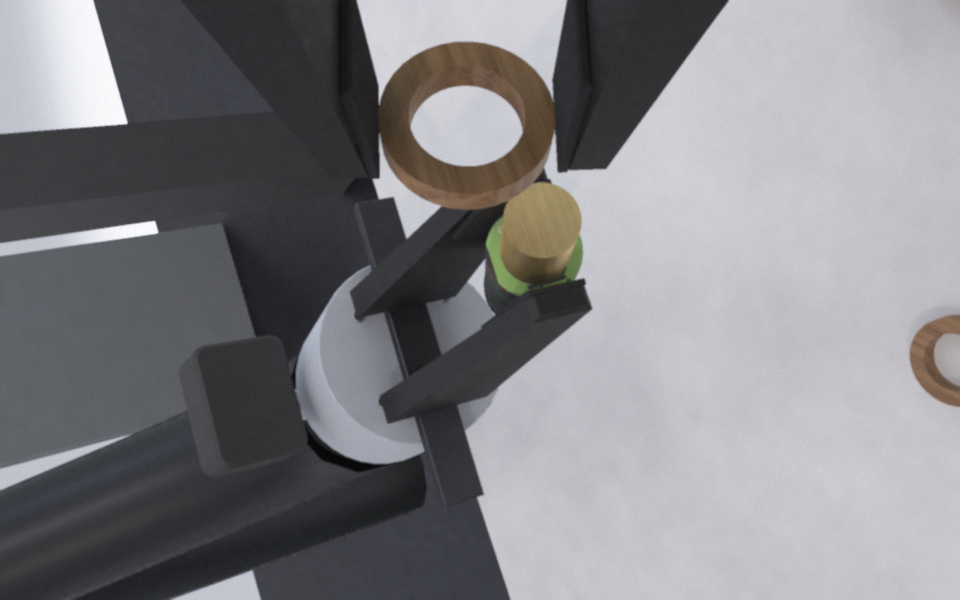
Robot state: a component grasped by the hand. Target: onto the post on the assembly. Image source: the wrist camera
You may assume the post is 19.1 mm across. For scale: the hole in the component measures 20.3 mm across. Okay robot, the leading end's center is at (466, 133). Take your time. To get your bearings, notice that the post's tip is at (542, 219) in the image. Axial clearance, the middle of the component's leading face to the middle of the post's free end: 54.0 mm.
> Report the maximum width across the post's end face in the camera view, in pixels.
79 px
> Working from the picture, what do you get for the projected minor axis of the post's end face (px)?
75 px
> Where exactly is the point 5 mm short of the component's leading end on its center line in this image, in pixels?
(467, 118)
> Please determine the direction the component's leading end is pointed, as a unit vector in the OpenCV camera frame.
[-0.04, 0.35, 0.93]
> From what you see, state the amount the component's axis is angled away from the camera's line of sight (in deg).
32°
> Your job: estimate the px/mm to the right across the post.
4.1
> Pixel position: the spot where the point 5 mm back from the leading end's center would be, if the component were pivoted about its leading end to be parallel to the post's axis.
(466, 122)
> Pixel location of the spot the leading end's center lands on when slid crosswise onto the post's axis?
(565, 132)
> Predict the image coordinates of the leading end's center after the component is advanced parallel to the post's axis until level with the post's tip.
(468, 221)
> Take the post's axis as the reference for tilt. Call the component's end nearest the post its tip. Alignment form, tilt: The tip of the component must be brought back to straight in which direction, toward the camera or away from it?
The tip must be brought back 9° away from the camera.
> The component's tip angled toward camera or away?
toward
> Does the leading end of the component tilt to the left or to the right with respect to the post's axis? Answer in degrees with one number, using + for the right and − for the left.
-1
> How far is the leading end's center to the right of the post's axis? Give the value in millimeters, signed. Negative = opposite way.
-17.7
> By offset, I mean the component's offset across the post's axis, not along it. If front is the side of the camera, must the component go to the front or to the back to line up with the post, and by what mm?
To the back, 2.4 mm.
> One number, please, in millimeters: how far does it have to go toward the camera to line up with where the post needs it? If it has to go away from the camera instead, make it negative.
-2.4 mm
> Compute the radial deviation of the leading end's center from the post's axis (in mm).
17.8 mm
